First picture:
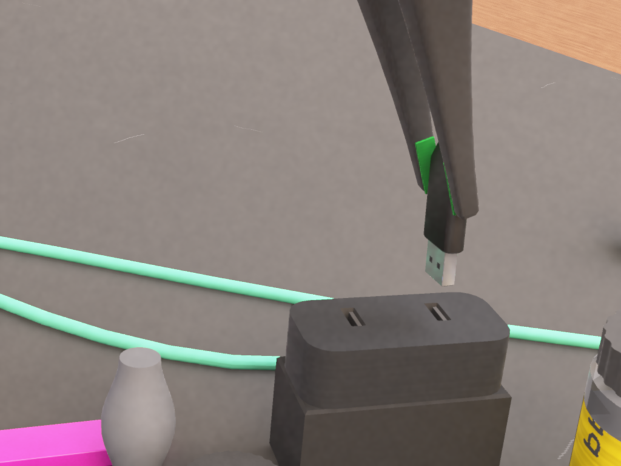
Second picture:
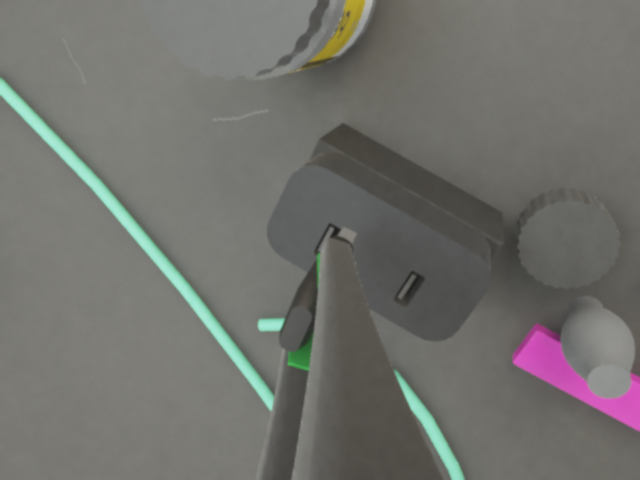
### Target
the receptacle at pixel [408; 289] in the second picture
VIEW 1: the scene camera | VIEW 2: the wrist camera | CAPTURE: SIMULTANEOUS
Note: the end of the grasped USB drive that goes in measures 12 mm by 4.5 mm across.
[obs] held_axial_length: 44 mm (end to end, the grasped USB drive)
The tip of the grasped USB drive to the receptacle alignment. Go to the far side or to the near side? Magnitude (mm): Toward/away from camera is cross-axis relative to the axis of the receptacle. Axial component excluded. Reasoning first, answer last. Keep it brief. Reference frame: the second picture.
The second picture: leading end at (342, 247), receptacle at (408, 289)
The first picture: leading end at (439, 278), receptacle at (352, 316)
Let g be the gap along the axis, d the offset away from the second picture's camera, and s the offset to the right in the second picture
s ≈ -23.0 mm
In the second picture it looks -5.8 mm out along the axis: 0.44 g + 0.89 d + 0.13 s = -5.8
In the first picture it looks 15.1 mm out along the axis: 0.89 g + 0.41 d - 0.21 s = 15.1
Solving: g = 16.8 mm, d = -11.5 mm
Final answer: far side, 11.5 mm

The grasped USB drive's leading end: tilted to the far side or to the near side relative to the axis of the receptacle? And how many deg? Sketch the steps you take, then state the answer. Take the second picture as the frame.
If it were straight, the grasped USB drive would be seen about 25° from end-on
It's seen about 27° from end-on
Its tail end leans 27 - 25 = 2° to the far side, so its leading end points to the near side
Final answer: near side, 2°

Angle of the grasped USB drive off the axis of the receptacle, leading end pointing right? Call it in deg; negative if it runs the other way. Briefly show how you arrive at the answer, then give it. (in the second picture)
Leading end at (342, 247)
30 mm back along its center line: (313, 297)
If it were straight, that would be at (312, 292)
The difference has a component of 2.5 px right
At about 4.23 px/mm, that's 2.5 / 4.23 = 0.6 mm
Its tail end leans asin(0.6 / 30) = 1° that way, so its leading end points left
Final answer: -1

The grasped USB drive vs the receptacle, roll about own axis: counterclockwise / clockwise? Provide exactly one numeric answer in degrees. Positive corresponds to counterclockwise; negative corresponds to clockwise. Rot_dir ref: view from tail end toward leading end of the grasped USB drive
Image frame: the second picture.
4

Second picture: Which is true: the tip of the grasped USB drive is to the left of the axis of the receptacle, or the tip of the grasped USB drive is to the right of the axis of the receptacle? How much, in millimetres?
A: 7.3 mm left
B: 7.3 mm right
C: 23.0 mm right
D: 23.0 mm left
D

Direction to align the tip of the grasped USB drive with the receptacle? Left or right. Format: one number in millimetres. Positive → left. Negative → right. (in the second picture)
-23.0
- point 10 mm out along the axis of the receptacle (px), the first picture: (356, 289)
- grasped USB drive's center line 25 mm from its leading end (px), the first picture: (447, 204)
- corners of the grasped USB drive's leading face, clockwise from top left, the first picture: (424, 271), (437, 270), (454, 285), (441, 286)
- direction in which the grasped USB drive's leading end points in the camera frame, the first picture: [-0.05, 0.93, 0.37]
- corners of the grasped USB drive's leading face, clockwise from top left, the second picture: (343, 226), (357, 233), (341, 267), (327, 260)
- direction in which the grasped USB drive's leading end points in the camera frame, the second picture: [0.27, -0.39, 0.88]
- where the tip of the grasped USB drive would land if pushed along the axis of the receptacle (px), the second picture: (355, 227)
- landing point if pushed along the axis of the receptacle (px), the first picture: (432, 325)

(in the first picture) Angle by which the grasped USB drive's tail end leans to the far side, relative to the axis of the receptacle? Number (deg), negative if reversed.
2
